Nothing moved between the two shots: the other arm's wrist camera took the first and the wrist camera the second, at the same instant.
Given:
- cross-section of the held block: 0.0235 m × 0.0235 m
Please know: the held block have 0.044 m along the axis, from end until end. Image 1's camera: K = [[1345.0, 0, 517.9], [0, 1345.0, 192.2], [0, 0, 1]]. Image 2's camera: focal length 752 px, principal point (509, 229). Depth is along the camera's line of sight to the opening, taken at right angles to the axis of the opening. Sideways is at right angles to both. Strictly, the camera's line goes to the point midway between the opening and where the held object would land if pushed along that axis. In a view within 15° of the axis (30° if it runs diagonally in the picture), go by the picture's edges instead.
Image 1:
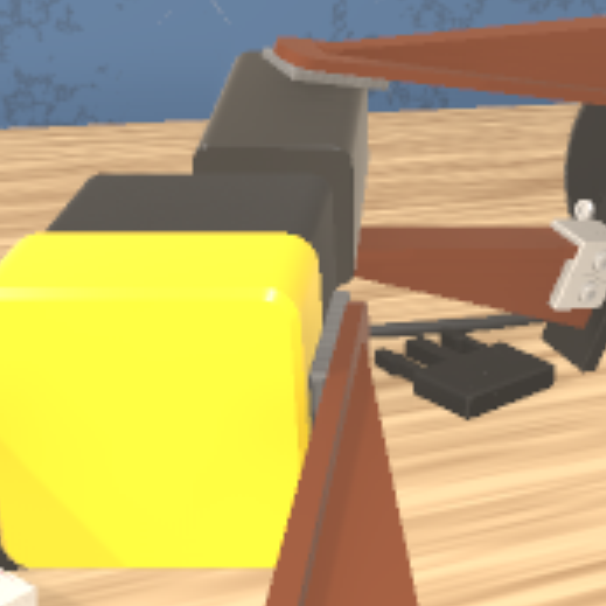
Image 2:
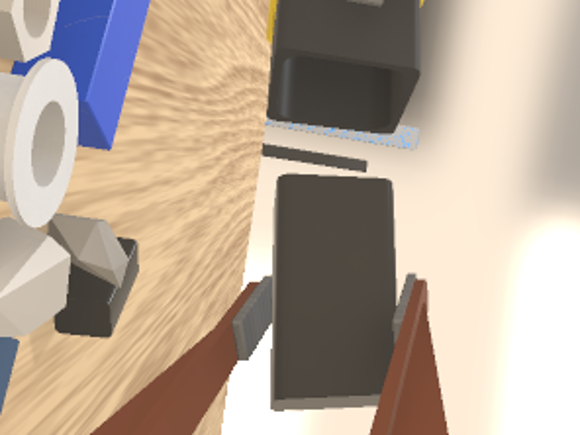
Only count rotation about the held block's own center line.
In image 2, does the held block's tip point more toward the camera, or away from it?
away

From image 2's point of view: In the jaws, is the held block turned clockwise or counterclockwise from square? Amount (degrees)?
clockwise, 20°

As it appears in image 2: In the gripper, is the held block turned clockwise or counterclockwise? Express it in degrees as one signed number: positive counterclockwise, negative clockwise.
-20
